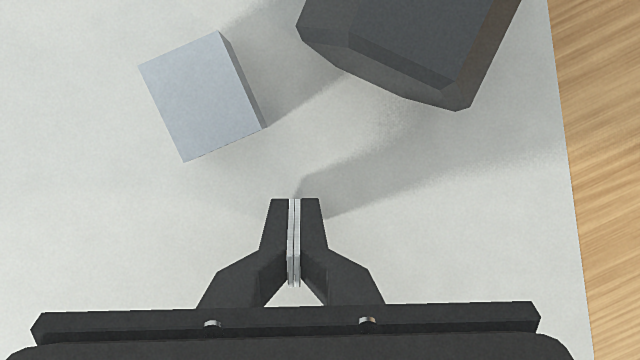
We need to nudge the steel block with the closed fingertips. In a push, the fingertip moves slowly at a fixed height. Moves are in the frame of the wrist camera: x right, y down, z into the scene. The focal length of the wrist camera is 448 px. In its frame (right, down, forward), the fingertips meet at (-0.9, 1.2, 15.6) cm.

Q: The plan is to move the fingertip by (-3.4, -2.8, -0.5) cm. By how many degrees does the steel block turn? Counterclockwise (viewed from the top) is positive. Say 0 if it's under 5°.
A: -28

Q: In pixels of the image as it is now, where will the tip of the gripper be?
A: (194, 131)

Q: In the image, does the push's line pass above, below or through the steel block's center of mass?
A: Below it
